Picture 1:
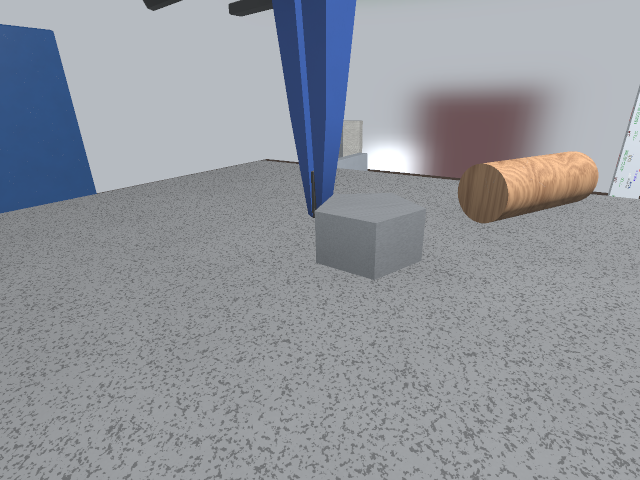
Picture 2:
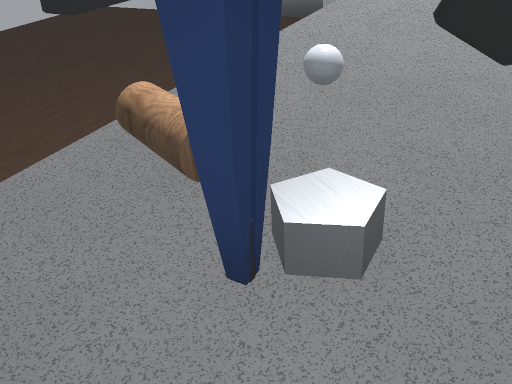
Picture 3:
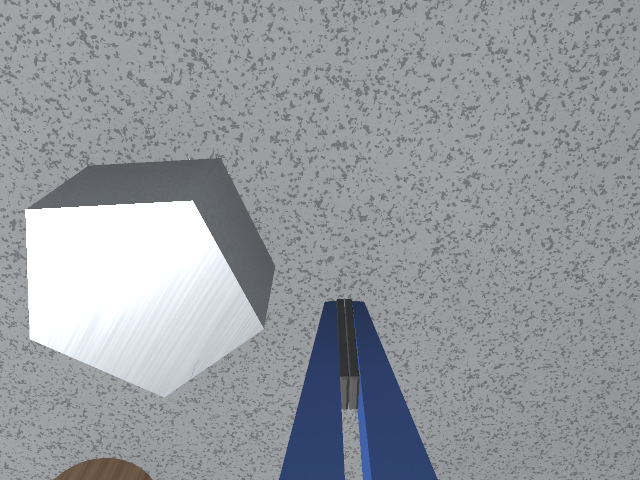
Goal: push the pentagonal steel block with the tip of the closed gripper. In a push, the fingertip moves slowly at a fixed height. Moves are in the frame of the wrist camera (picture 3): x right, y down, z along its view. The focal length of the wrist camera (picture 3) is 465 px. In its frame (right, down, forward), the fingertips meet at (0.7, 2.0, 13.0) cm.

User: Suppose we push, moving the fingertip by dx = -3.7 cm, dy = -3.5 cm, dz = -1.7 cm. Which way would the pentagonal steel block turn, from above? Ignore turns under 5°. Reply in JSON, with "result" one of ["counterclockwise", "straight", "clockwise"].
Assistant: {"result": "counterclockwise"}
